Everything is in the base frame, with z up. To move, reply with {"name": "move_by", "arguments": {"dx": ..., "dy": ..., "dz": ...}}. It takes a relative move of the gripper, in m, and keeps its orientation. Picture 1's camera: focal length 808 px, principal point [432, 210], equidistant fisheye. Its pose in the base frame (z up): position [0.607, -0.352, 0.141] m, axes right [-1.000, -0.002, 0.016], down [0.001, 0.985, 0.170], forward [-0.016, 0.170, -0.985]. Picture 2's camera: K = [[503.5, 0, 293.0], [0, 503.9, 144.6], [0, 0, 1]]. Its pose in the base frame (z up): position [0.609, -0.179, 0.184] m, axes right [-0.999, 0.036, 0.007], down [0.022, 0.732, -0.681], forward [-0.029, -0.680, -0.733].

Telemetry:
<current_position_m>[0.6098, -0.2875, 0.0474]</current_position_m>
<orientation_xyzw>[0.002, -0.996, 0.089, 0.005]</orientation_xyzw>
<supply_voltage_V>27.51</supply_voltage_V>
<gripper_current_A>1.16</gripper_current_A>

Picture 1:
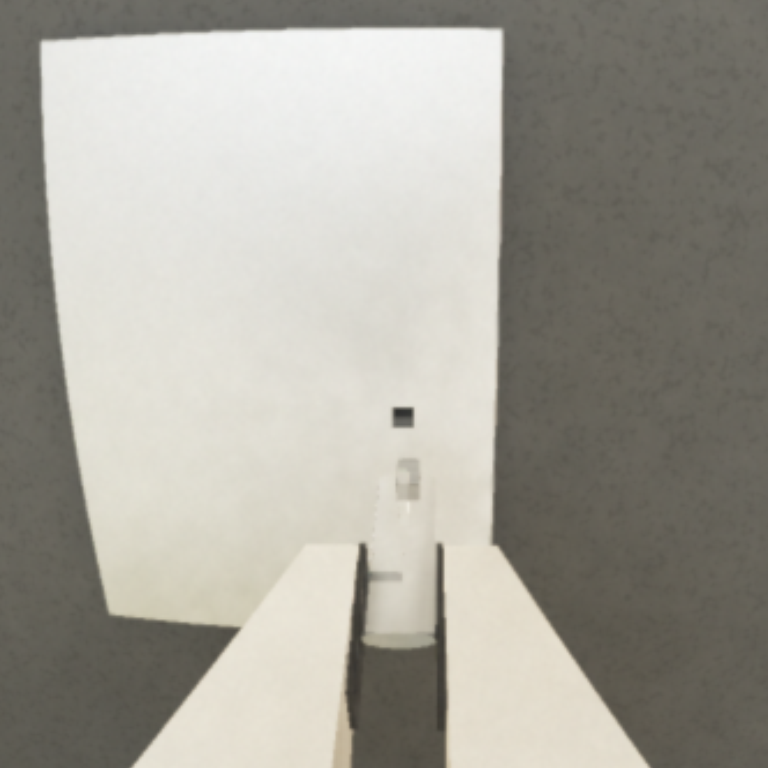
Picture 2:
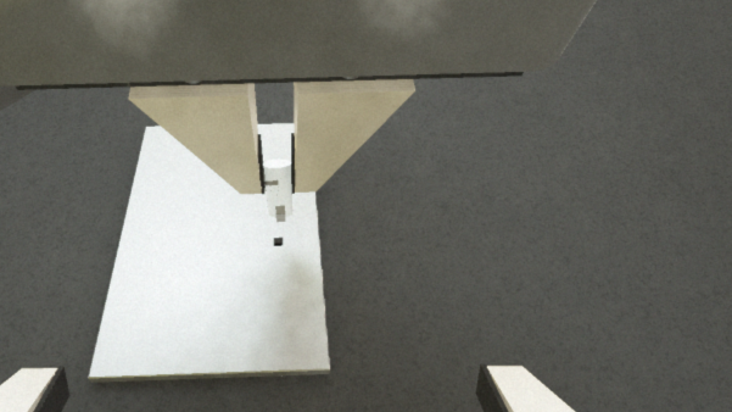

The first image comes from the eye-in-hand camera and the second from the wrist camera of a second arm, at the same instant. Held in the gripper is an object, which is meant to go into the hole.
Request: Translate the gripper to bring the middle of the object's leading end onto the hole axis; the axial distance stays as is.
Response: {"name": "move_by", "arguments": {"dx": 0.0013, "dy": -0.0006, "dz": 0.0000}}
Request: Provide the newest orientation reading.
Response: [0.002, -0.996, 0.089, 0.005]
